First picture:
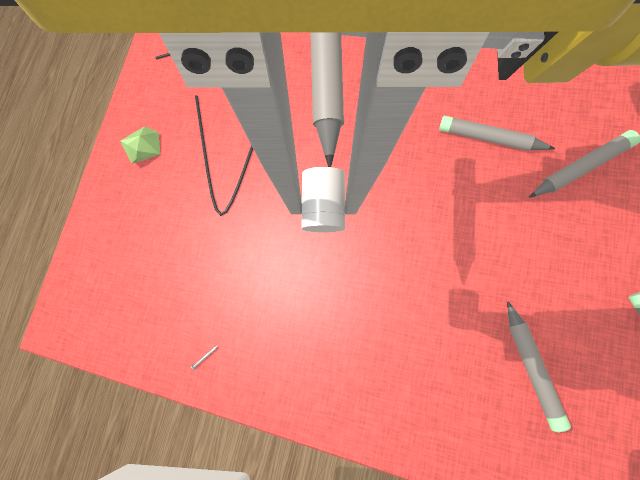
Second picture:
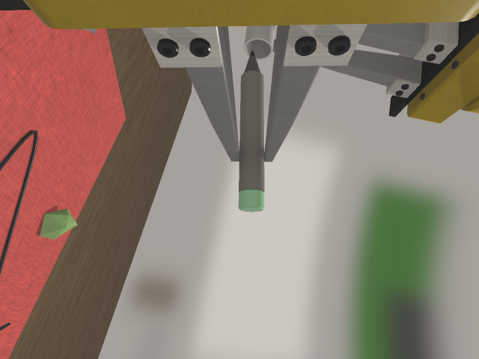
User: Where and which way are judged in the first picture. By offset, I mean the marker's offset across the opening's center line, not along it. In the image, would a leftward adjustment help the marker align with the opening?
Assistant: Yes
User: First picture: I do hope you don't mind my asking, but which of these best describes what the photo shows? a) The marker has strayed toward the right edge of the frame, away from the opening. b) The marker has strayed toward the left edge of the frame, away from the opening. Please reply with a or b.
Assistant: a
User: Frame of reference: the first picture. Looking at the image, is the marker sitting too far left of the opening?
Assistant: No
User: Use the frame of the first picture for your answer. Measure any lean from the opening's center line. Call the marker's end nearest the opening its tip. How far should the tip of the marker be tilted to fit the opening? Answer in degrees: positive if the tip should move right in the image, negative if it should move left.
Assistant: -1.6°
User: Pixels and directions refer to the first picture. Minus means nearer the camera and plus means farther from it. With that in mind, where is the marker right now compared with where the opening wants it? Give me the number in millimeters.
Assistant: +4 mm
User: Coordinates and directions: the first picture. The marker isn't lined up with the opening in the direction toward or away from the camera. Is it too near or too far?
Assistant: Too far
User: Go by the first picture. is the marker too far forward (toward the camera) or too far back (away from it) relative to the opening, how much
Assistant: too far back, 4 mm
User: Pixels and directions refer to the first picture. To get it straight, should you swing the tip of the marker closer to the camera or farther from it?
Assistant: closer
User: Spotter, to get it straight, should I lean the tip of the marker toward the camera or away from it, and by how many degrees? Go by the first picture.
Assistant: Toward the camera, 5.1°
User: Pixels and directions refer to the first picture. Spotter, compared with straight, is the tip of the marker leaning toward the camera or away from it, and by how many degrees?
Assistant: Away from the camera, 5.1°
